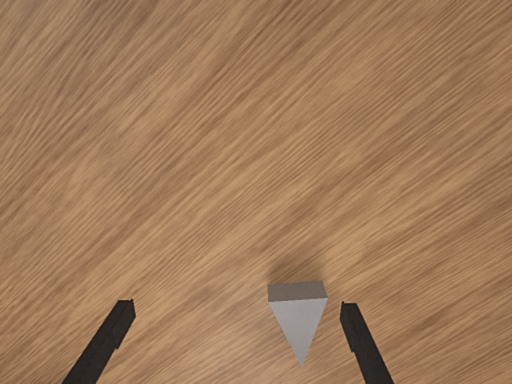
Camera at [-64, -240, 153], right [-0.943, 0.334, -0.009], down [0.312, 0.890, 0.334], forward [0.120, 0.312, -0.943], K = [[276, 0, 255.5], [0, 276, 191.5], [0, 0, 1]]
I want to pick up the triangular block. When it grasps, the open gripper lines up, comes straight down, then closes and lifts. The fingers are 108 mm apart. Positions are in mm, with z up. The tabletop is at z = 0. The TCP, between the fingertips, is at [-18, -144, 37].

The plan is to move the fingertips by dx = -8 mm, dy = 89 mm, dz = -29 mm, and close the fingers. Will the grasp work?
No.
